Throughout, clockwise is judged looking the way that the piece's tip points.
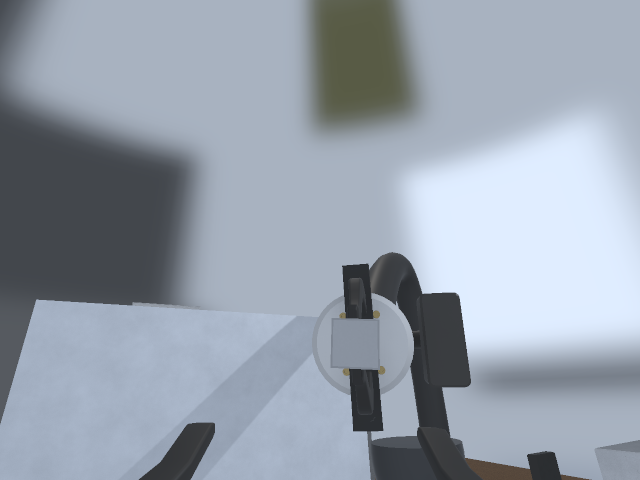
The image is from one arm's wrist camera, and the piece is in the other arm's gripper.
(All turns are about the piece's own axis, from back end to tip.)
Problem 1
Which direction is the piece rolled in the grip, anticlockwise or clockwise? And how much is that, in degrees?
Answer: 5° anticlockwise
